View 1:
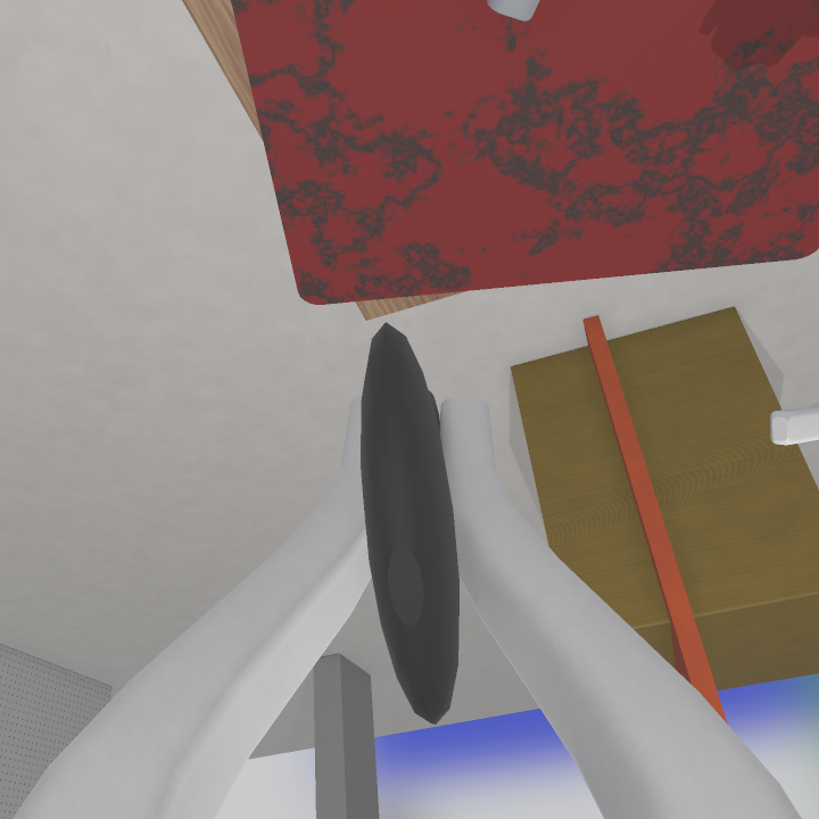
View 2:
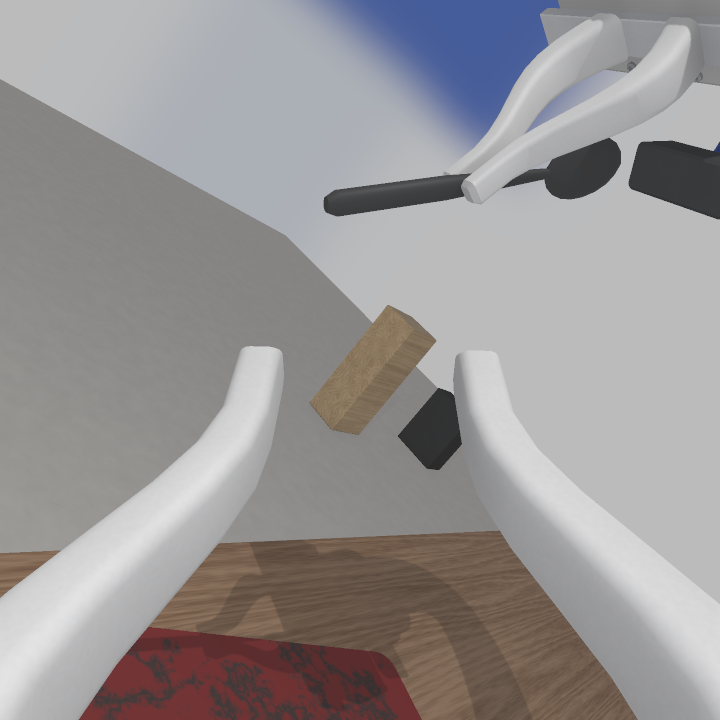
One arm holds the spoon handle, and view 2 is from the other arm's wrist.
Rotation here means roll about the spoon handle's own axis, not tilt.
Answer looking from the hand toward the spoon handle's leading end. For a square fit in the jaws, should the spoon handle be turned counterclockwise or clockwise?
Clockwise

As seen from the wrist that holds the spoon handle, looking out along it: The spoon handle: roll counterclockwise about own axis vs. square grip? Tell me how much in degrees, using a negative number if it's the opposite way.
9

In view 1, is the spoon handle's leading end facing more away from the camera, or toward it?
Away
